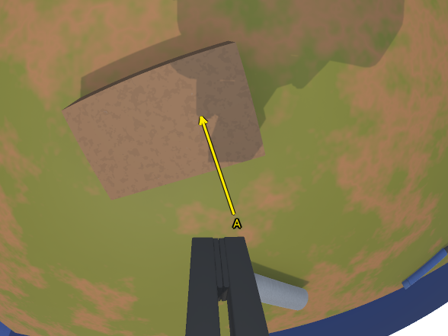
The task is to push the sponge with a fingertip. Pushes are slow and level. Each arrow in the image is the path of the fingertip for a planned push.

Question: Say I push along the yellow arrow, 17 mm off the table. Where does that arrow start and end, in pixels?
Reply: From (233, 213) to (201, 117)

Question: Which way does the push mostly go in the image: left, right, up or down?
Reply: up

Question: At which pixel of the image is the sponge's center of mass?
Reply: (165, 122)

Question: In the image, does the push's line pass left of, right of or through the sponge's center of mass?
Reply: Right of it

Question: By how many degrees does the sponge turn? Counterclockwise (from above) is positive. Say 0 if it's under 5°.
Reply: 23
